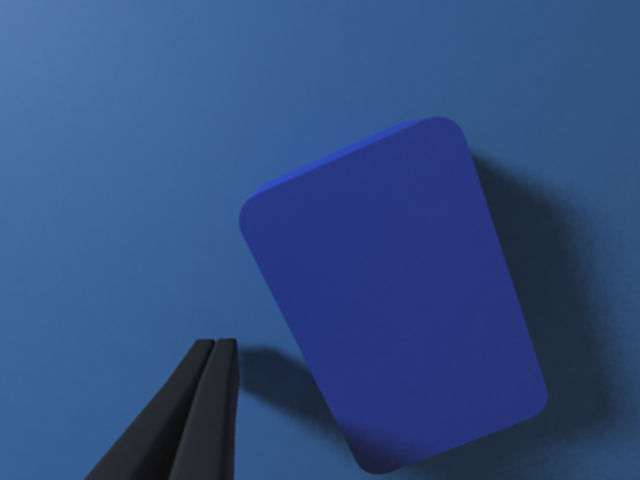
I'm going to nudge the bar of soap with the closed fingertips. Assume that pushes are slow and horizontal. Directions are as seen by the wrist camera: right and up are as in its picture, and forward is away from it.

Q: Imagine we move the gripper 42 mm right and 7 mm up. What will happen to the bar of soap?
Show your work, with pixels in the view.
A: The push goes from (217, 361) to (361, 338).
In the view, it goes mostly right.
The center of mass is at (394, 297). Projected to the push's height, it's at (389, 289).
The push's line passes below the center of mass.
Pushing right, below the center of mass, turns it counterclockwise.
Answer: It slides, and turns counterclockwise by about 15° (seen from above).
